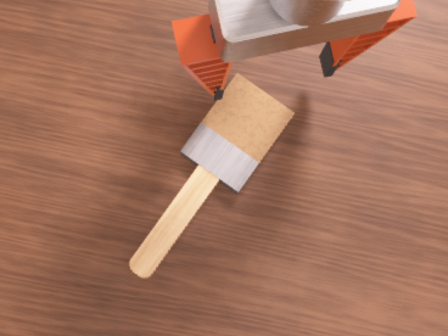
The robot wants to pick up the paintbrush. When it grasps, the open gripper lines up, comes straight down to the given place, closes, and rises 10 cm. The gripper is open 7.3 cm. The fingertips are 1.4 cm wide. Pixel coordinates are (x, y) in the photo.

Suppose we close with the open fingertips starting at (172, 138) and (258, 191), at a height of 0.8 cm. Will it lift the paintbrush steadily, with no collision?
Yes.
